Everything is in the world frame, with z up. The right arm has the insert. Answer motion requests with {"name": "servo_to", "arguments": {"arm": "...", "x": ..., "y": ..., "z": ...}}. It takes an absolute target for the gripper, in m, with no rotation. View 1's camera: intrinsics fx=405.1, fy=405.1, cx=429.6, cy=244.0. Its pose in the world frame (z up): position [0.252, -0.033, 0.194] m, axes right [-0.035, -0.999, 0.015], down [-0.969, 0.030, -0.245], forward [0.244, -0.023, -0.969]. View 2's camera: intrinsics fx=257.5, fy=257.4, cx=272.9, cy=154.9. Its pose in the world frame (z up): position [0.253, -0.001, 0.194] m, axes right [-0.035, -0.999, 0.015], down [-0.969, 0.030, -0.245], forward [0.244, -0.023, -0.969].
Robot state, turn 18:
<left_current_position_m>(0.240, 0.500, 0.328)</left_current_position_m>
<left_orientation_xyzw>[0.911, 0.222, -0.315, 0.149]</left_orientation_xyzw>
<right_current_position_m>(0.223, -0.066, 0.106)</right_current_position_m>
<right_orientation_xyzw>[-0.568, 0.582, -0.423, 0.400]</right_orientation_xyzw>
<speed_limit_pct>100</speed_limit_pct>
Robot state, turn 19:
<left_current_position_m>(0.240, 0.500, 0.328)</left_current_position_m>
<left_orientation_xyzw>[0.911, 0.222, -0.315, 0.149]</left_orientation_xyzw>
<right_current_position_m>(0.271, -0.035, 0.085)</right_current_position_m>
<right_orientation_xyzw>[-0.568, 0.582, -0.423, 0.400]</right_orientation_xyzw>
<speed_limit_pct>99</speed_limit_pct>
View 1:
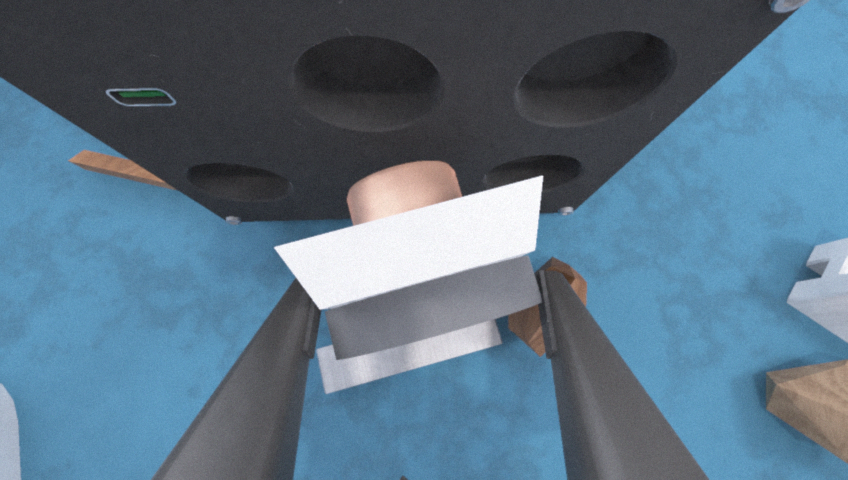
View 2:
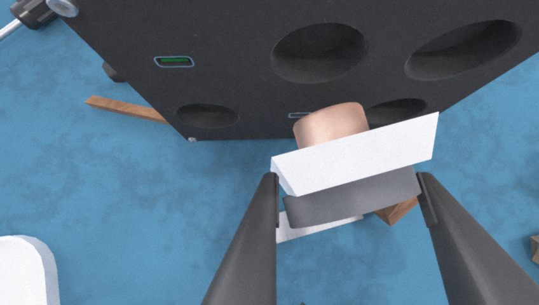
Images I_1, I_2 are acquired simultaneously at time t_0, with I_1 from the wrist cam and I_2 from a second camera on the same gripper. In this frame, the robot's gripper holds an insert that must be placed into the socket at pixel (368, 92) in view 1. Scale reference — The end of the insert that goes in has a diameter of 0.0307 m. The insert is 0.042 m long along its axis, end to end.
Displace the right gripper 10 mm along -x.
{"name": "servo_to", "arguments": {"arm": "right", "x": 0.261, "y": -0.035, "z": 0.085}}
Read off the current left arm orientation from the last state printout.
[0.911, 0.222, -0.315, 0.149]
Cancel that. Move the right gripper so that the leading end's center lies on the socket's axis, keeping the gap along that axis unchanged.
{"name": "servo_to", "arguments": {"arm": "right", "x": 0.271, "y": -0.029, "z": 0.105}}
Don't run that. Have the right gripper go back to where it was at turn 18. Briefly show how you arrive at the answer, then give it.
Now at (0.271, -0.035, 0.085)
Move by (-0.048, -0.031, 0.021)
x: 0.271 - 0.048 = 0.223
y: -0.035 - 0.031 = -0.066
z: 0.085 + 0.021 = 0.106
=> {"name": "servo_to", "arguments": {"arm": "right", "x": 0.223, "y": -0.066, "z": 0.106}}
